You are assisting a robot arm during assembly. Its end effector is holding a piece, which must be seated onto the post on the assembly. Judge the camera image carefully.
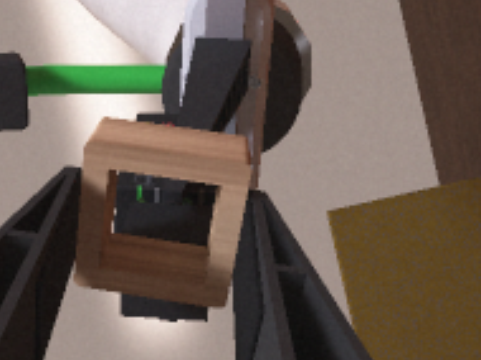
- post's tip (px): (165, 280)
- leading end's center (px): (165, 195)
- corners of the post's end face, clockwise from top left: (120, 237), (212, 242), (207, 321), (120, 316)
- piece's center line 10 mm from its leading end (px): (161, 214)
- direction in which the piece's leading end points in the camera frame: [0.12, -0.41, 0.90]
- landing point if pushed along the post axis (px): (165, 194)
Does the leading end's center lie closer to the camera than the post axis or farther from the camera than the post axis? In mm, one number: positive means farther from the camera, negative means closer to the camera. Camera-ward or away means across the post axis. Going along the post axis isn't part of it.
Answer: -20.6
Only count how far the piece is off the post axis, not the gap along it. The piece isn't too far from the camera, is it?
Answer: No, it isn't.
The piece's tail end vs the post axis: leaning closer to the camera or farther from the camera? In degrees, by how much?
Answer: 0°
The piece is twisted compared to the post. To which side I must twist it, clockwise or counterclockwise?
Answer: Counterclockwise
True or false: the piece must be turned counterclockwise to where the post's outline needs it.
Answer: True
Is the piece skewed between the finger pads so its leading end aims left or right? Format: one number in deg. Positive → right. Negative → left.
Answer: 2
